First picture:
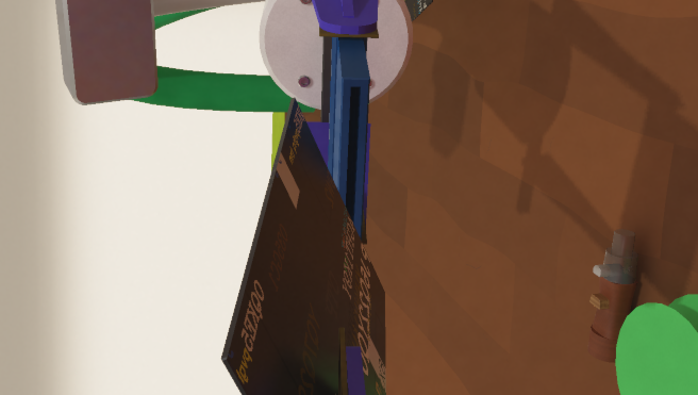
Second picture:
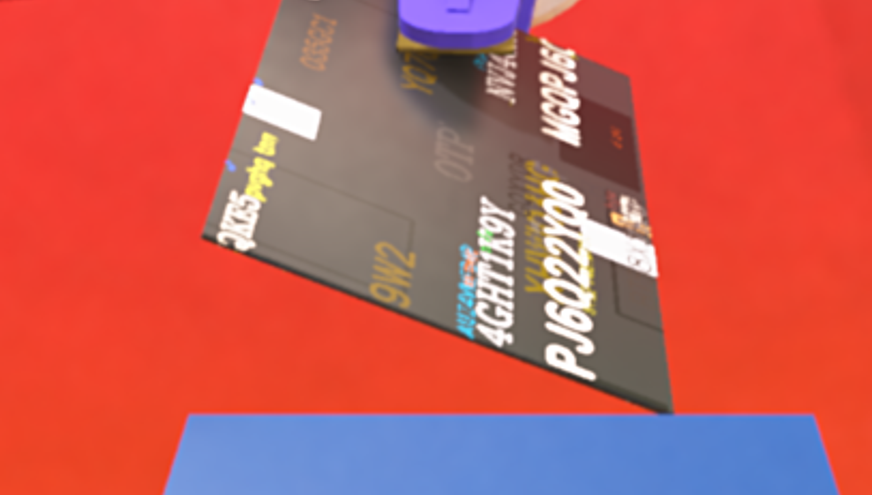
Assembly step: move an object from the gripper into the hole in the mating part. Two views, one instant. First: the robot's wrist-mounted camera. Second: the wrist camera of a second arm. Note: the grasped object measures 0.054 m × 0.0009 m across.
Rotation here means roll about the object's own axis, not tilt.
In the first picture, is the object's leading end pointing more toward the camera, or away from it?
Away
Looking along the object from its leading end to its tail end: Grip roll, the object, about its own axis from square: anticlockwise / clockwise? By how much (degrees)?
23 degrees clockwise
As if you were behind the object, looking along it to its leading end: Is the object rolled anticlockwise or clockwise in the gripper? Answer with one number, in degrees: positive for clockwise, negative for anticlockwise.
-23
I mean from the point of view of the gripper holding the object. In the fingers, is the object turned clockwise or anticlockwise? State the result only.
Anticlockwise
